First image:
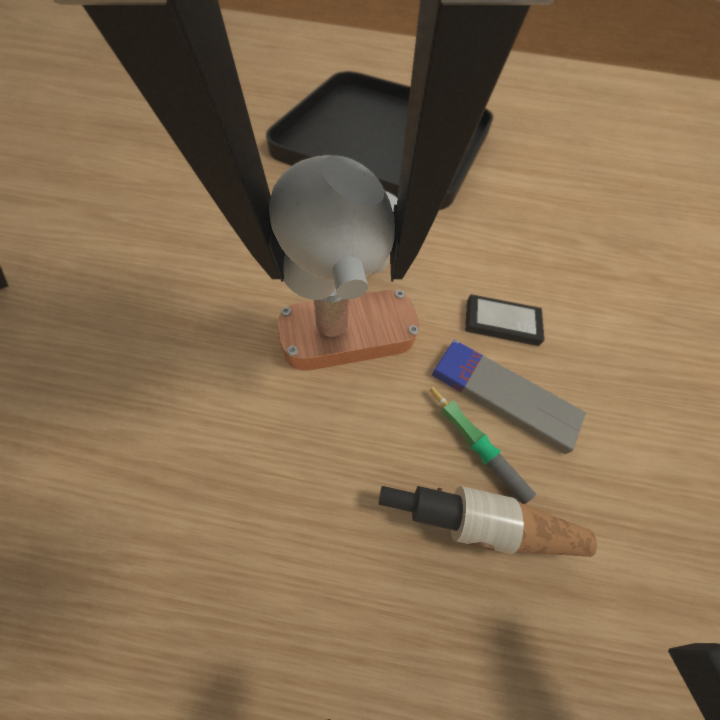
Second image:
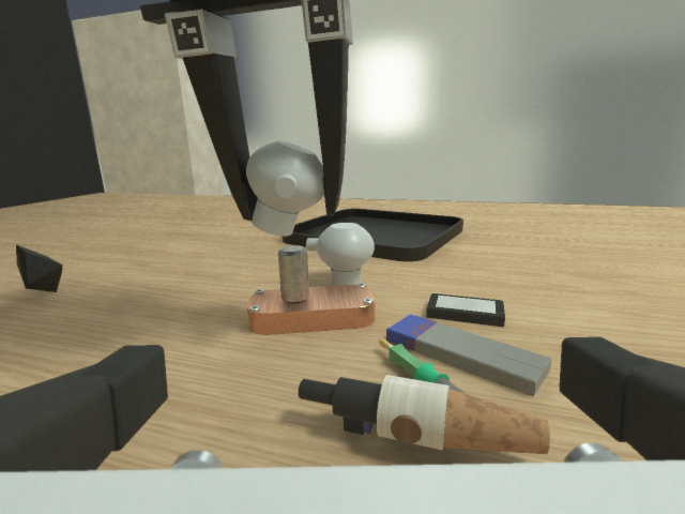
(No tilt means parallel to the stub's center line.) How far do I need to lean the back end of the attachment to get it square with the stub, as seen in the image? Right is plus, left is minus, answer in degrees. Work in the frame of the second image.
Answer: -21°

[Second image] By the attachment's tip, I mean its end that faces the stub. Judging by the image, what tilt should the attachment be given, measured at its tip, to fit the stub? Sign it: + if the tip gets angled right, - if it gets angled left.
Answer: 21°

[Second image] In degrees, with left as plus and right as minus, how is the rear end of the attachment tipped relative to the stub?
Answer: -21°

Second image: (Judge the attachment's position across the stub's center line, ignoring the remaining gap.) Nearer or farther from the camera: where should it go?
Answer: farther

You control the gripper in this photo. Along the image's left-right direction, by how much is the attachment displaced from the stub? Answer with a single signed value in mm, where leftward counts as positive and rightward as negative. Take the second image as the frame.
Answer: +10.5 mm

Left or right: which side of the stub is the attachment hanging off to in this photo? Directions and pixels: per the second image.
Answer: left

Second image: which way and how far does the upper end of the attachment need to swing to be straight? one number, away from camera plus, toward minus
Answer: +7°
